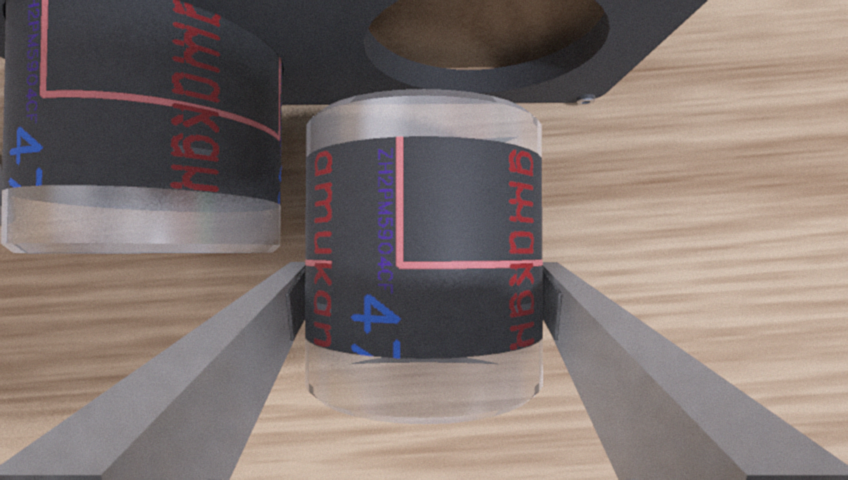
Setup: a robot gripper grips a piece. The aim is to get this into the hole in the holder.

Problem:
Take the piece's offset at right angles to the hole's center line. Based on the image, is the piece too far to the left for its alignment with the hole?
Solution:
Yes
